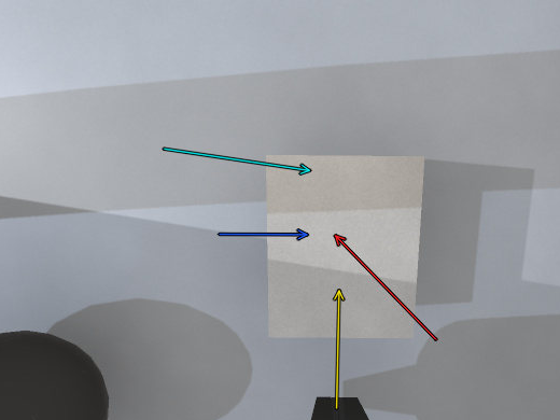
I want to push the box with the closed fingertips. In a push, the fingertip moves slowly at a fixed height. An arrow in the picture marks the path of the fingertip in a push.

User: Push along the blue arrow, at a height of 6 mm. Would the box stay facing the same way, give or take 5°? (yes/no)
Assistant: yes
